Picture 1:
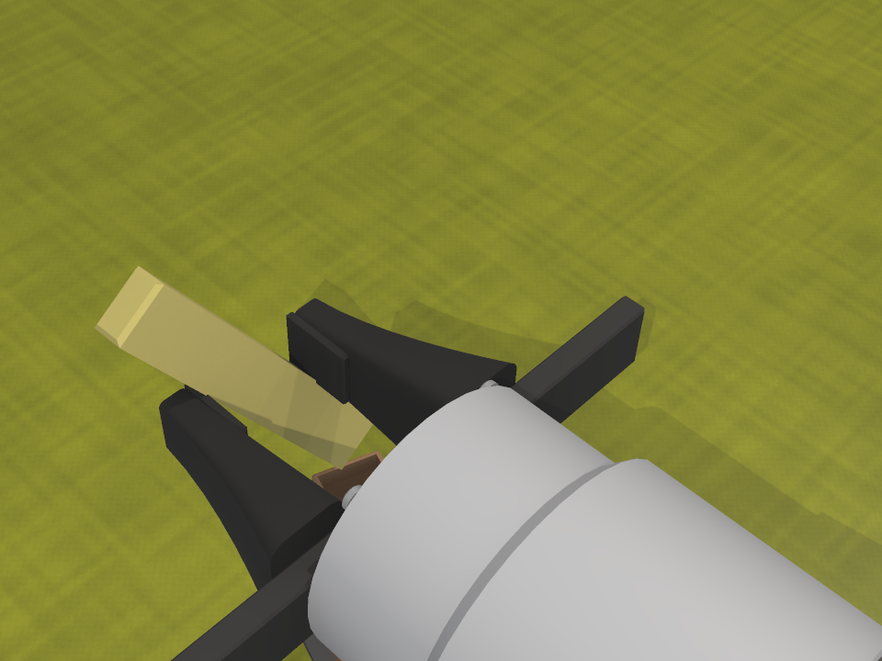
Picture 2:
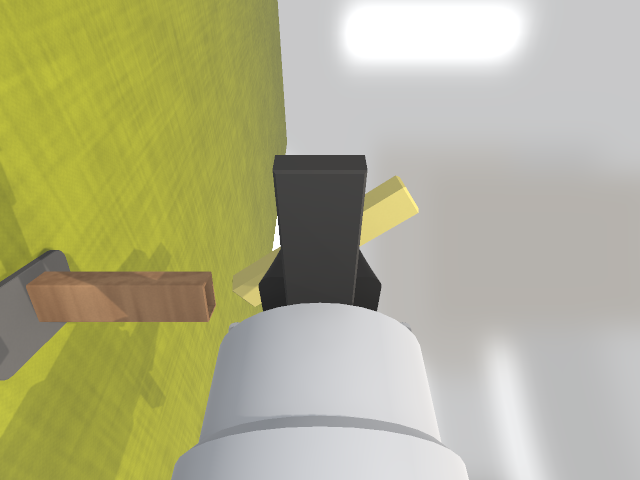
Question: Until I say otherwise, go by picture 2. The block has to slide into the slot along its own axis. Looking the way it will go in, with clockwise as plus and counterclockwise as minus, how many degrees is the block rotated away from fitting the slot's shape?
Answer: -19°
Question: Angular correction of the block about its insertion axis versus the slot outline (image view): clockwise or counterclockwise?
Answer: clockwise
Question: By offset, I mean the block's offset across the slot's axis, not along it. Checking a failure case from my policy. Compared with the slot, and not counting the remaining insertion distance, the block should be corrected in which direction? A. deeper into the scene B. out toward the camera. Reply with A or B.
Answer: B
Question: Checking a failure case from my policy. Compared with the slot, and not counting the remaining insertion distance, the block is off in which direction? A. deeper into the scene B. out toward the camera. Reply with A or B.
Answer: A
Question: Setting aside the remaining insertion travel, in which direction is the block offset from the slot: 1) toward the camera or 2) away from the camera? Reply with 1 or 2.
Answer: 2
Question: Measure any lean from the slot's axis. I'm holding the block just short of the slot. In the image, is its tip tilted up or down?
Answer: Down
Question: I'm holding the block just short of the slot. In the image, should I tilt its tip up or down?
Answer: Up
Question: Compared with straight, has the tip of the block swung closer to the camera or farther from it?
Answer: farther
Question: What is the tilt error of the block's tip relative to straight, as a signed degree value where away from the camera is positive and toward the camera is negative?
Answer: +22°
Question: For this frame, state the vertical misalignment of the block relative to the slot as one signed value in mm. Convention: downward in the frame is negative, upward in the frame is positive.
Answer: +1.6 mm
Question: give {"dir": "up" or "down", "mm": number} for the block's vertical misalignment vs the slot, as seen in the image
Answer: {"dir": "up", "mm": 1.6}
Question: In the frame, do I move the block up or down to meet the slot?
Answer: down
